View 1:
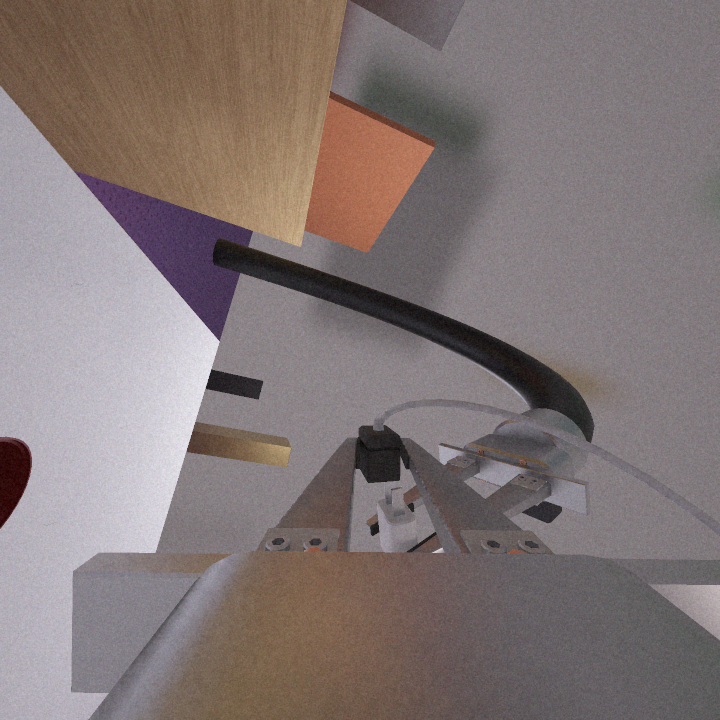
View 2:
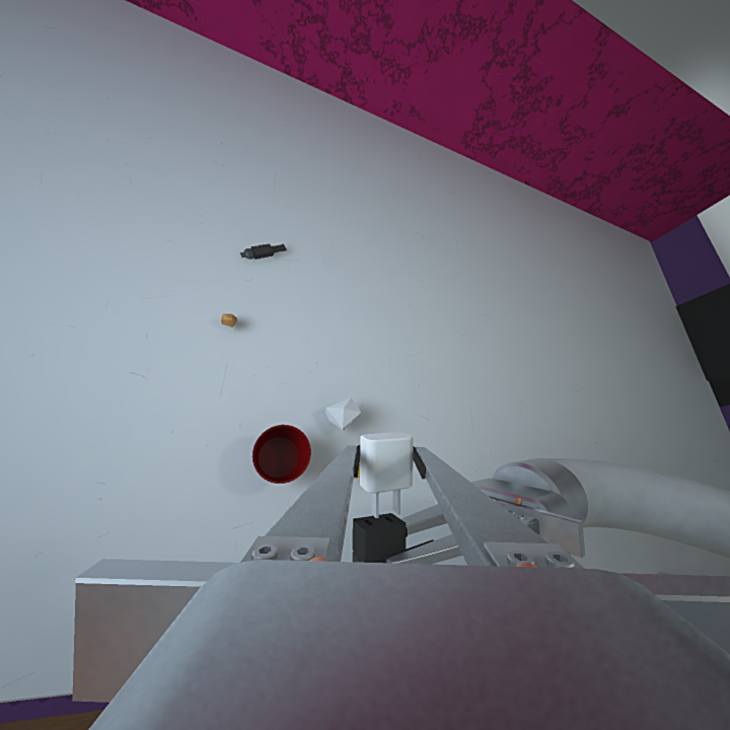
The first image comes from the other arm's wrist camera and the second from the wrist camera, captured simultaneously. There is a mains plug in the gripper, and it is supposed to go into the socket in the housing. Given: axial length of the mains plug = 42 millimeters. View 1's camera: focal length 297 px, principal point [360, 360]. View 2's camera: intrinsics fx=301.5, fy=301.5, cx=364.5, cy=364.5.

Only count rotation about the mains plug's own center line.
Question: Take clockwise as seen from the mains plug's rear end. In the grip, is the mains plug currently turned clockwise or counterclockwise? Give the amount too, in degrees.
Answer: Counterclockwise, 22 degrees
